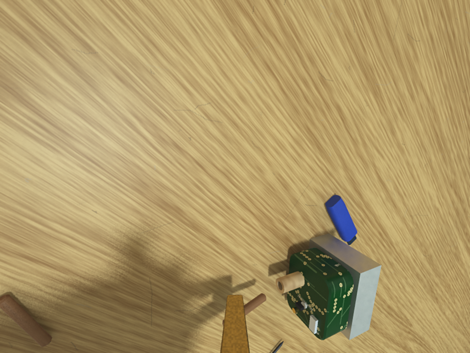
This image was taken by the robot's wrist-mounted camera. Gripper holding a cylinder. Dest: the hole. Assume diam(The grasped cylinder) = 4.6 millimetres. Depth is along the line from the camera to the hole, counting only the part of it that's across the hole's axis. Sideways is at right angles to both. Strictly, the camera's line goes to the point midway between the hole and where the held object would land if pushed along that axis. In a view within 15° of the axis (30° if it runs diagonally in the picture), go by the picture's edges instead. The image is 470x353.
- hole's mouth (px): [279, 285]
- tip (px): [264, 296]
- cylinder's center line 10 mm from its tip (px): [251, 305]
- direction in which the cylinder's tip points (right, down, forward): [0.76, -0.23, 0.60]
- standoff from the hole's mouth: 9.7 mm
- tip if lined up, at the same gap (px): [265, 290]
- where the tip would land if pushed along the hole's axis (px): [278, 291]

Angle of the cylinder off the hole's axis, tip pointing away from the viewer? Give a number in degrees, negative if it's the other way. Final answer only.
8

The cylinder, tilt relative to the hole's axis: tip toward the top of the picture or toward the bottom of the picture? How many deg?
up, 12°

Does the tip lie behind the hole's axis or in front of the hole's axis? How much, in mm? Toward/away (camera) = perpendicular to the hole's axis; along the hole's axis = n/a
behind, 4.3 mm

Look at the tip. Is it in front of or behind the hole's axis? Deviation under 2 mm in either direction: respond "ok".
behind
